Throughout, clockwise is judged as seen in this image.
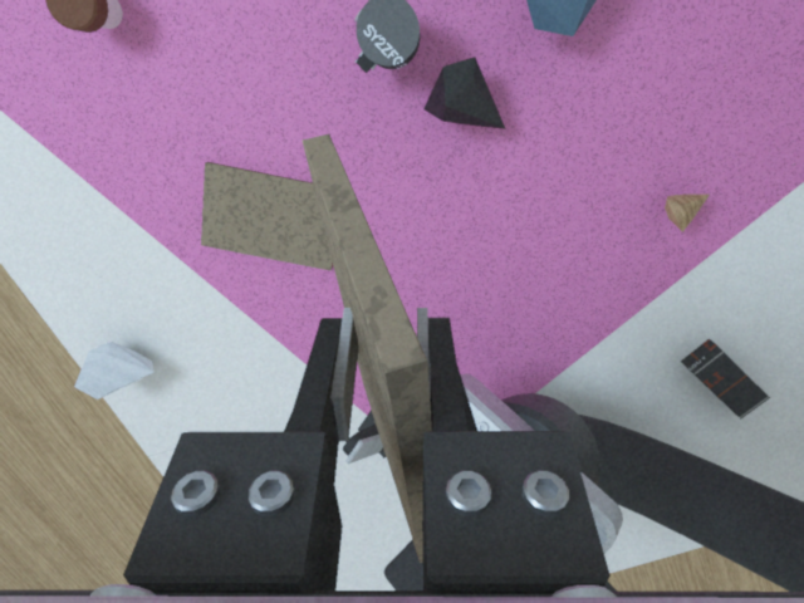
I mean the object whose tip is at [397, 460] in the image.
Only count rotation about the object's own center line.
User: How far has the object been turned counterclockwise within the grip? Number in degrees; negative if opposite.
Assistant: 18
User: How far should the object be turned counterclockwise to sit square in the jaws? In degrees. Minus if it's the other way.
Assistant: -18
